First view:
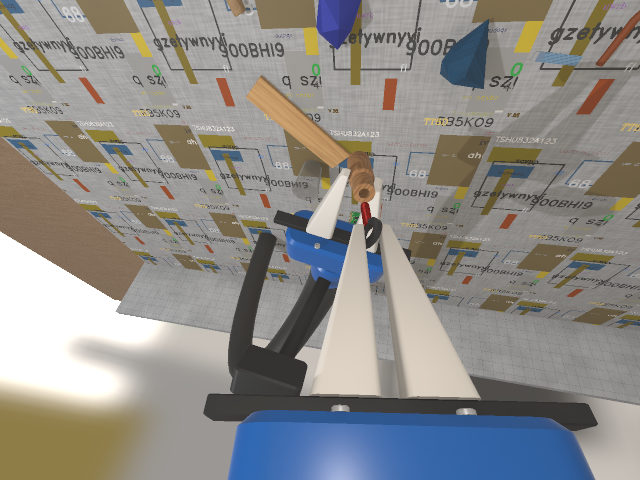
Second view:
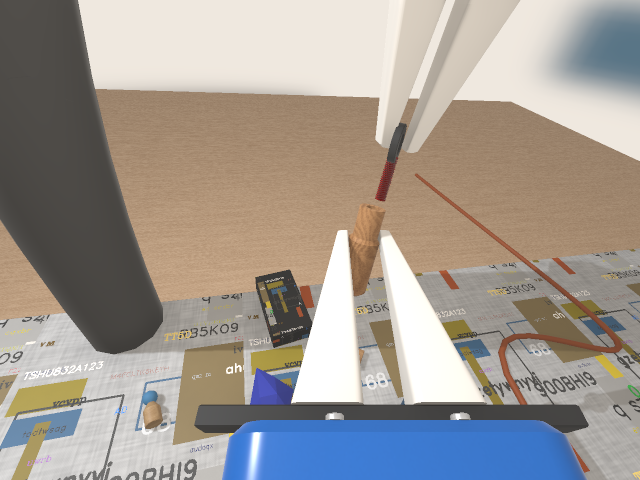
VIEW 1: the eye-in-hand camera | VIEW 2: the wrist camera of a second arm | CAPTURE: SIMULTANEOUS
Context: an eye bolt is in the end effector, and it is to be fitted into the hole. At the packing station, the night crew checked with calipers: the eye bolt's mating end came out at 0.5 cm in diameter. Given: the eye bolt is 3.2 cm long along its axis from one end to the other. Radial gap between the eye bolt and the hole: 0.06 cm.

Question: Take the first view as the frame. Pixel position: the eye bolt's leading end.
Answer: (364, 205)
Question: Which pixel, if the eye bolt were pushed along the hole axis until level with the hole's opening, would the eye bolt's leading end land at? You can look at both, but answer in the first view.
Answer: (363, 200)
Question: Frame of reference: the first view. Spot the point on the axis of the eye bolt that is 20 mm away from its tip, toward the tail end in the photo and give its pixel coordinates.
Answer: (368, 227)
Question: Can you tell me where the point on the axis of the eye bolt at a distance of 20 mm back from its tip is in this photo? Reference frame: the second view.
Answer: (393, 154)
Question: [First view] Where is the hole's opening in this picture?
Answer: (364, 193)
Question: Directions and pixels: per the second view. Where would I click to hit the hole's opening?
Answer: (372, 207)
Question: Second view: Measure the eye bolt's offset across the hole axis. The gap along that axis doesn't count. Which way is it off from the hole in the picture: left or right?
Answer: Right
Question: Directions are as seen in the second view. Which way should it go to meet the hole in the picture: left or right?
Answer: Left
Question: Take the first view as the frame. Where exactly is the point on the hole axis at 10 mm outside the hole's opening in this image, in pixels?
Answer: (365, 202)
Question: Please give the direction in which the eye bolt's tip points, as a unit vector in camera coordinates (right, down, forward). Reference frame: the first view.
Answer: [0.02, -0.64, 0.77]
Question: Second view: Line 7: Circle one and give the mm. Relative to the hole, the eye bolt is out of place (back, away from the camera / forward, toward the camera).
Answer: Forward, toward the camera, 4 mm
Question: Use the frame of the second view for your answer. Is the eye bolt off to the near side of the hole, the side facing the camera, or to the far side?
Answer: near
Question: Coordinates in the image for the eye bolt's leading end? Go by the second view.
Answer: (380, 199)
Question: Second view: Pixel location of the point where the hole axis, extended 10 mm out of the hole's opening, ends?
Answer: (378, 186)
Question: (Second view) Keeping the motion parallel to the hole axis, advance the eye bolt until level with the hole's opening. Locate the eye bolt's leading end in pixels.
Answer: (376, 210)
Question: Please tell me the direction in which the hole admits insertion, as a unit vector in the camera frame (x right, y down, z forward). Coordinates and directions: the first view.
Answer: [0.03, -0.62, 0.79]
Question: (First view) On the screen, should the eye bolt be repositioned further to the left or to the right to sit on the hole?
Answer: It should be repositioned further to the right.
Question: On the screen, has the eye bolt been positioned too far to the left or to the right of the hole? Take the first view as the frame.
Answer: It has been positioned too far to the left.
